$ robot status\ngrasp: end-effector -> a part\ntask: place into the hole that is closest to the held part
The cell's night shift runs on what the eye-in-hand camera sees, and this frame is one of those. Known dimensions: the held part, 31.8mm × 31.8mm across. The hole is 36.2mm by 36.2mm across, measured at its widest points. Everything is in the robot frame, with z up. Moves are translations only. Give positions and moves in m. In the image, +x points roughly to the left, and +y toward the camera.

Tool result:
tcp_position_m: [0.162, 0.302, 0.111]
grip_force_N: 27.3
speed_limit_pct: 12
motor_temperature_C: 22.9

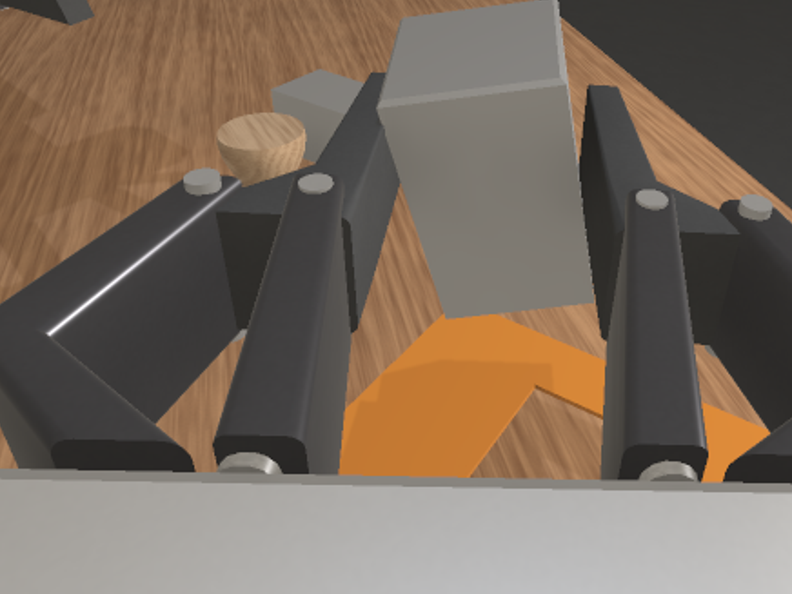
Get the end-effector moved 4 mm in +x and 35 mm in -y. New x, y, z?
[0.166, 0.267, 0.111]
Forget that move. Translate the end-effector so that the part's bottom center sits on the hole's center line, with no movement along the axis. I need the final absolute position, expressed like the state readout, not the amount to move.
[0.149, 0.318, 0.111]
